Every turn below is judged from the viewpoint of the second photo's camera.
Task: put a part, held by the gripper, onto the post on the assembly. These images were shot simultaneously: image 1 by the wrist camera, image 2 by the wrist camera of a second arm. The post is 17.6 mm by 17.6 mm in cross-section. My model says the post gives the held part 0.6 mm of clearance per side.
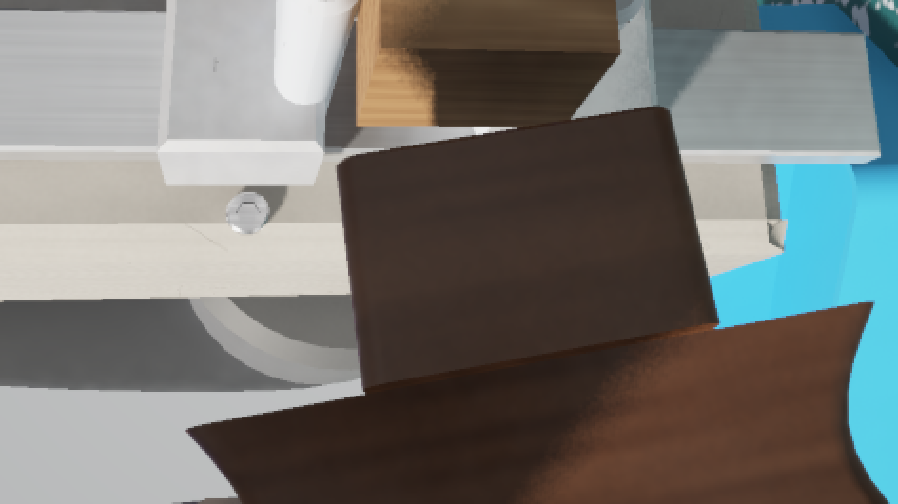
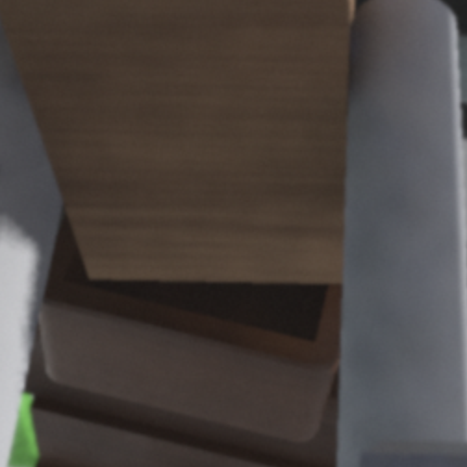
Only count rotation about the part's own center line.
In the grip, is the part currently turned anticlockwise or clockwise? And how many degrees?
2° anticlockwise

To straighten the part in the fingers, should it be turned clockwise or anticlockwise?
clockwise
